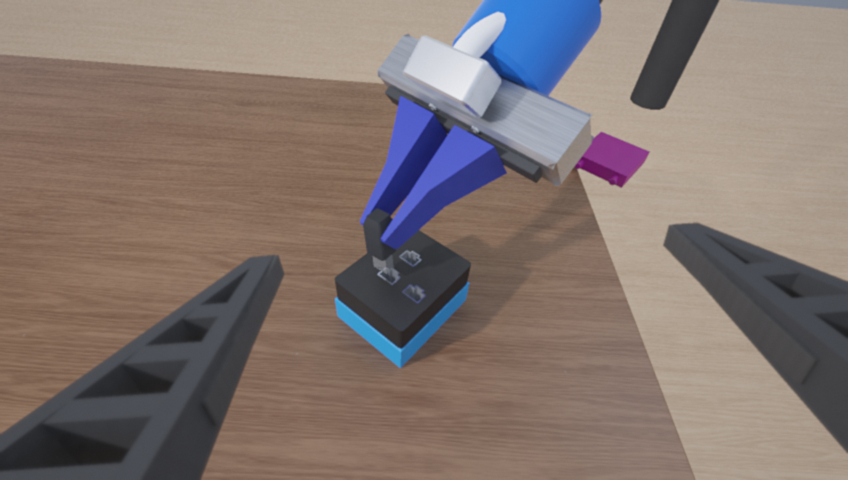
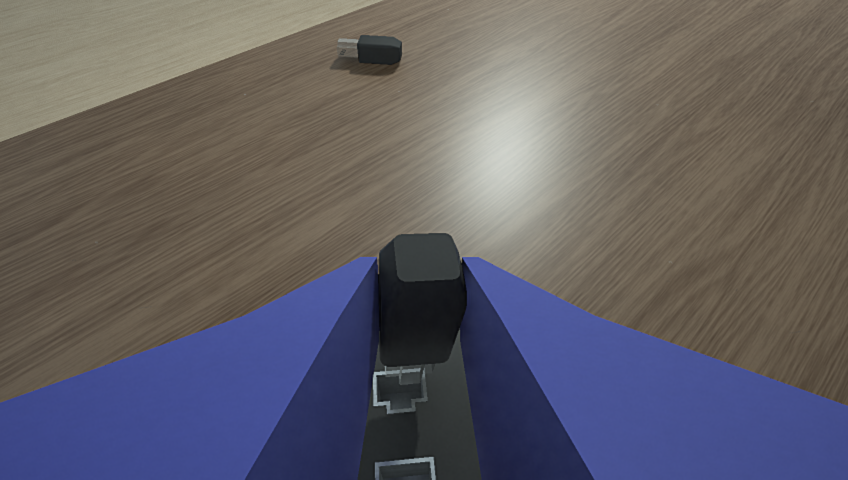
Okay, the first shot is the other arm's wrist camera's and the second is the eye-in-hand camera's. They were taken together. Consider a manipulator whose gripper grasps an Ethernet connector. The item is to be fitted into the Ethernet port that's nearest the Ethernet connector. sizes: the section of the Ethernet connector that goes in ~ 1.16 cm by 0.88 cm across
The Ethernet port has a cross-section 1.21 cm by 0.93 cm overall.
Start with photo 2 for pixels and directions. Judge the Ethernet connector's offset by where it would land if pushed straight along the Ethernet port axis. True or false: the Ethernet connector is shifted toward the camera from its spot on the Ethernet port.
False
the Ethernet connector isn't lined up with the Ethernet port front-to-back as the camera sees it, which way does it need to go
forward, toward the camera
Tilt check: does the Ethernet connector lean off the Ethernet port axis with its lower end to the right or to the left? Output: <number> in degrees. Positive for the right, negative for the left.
-5
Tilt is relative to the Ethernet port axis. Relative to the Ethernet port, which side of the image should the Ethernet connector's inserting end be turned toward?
Right
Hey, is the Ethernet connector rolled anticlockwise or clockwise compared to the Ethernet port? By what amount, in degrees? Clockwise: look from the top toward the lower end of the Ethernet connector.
2 degrees anticlockwise
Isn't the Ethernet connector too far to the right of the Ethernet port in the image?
Yes
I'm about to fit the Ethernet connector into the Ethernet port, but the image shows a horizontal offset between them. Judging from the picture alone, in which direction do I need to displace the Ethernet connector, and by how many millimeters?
Left, 2.5 mm.
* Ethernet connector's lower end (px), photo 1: [383, 267]
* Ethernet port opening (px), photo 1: [389, 275]
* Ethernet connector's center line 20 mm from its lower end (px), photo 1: [381, 245]
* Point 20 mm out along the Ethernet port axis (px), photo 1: [389, 256]
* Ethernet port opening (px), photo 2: [399, 386]
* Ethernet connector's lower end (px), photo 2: [407, 362]
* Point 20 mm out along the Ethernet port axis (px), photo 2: [396, 354]
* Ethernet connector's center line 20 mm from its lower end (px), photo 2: [414, 324]
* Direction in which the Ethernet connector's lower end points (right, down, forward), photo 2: [-0.09, 0.64, 0.76]
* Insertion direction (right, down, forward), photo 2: [0.00, 0.63, 0.77]
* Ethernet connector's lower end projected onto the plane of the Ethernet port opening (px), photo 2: [408, 376]
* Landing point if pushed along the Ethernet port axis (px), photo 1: [383, 276]
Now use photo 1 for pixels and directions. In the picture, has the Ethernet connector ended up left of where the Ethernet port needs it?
Yes
